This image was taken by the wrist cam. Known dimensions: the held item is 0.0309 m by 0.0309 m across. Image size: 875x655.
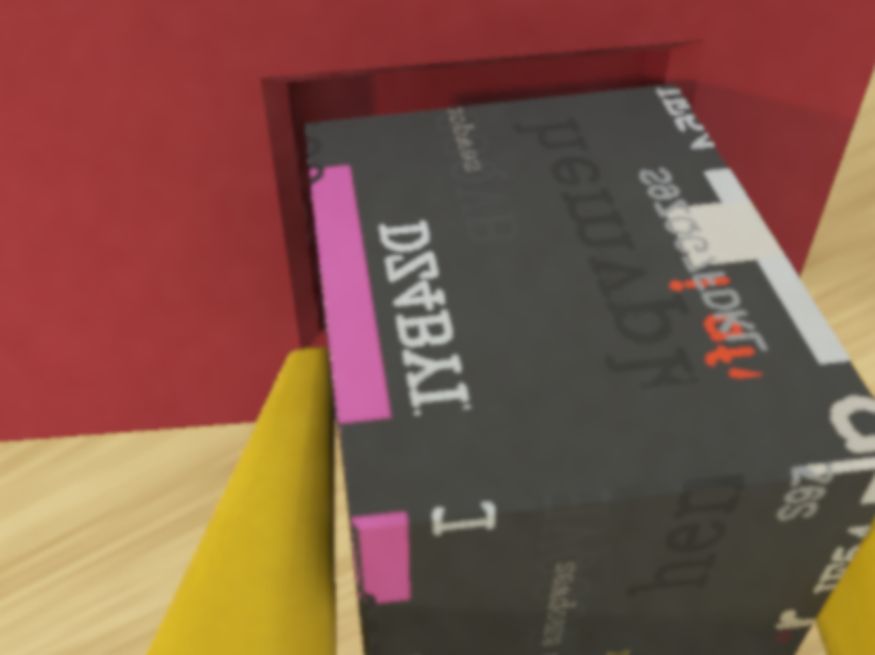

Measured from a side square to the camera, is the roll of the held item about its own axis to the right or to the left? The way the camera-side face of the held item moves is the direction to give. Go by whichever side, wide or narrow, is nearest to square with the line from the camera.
Right
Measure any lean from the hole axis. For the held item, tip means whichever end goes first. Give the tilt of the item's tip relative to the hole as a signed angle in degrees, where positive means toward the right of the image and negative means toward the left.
-3°
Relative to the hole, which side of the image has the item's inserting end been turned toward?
Left
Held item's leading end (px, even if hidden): [482, 235]
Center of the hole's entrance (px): [476, 221]
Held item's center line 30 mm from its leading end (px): [572, 528]
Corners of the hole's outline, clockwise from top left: [286, 95], [678, 61], [628, 321], [318, 345]
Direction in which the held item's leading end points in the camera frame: [-0.09, -0.65, 0.76]
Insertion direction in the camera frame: [-0.04, -0.65, 0.76]
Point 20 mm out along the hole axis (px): [515, 392]
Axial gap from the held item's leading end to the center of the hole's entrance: 1.9 mm
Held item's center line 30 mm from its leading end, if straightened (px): [550, 531]
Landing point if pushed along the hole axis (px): [479, 220]
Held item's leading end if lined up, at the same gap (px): [480, 235]
